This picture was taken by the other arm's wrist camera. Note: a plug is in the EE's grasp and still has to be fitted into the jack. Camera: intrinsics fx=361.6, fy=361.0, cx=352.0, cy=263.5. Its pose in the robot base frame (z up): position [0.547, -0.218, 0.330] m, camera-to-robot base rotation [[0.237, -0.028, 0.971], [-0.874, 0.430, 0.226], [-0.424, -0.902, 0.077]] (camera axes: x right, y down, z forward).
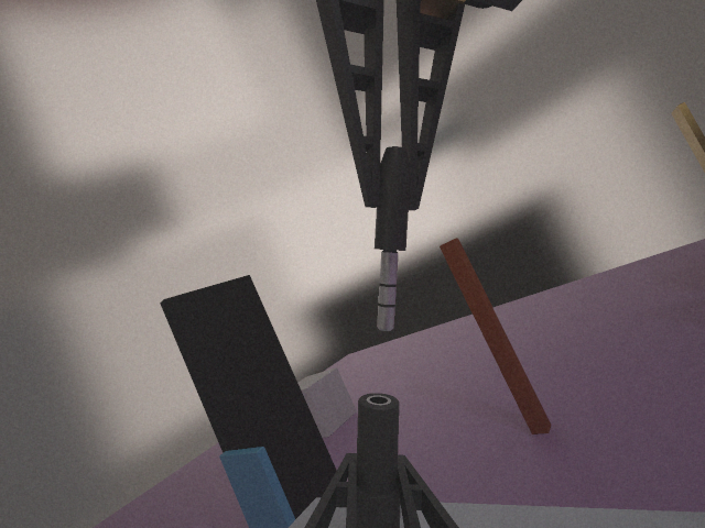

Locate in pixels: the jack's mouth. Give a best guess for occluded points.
(378, 400)
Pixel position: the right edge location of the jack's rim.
(387, 400)
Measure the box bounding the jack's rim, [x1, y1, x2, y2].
[369, 396, 387, 403]
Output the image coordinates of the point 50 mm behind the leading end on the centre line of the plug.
(393, 195)
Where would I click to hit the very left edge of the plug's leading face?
(379, 329)
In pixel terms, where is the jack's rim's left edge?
(369, 399)
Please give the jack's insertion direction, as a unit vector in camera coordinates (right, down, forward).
[-0.03, 1.00, 0.01]
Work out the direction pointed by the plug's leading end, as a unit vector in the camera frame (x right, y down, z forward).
[-0.05, 1.00, 0.06]
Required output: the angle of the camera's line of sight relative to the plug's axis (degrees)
76.8°
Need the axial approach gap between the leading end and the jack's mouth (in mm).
26.5 mm
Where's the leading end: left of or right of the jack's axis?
right
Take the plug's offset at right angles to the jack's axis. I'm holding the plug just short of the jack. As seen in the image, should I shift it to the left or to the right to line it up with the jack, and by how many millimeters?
To the left, 1.7 mm
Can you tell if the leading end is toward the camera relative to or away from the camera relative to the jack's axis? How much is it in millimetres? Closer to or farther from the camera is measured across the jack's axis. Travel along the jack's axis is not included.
away, 0.5 mm
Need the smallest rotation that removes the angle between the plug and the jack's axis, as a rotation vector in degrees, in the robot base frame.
[-2, 2, 1]
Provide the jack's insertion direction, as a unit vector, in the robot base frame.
[-0.02, 0.46, -0.89]
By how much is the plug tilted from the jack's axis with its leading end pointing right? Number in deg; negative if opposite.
-1.7
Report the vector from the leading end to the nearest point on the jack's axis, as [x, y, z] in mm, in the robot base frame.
[-0.7, 1.4, 0.7]
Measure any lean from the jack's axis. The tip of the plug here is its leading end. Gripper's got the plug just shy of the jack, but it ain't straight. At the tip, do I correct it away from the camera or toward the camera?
Toward
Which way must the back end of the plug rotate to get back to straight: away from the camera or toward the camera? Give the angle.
Away from the camera, 2.3°
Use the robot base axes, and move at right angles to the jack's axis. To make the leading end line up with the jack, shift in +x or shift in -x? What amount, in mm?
-x, 0.7 mm
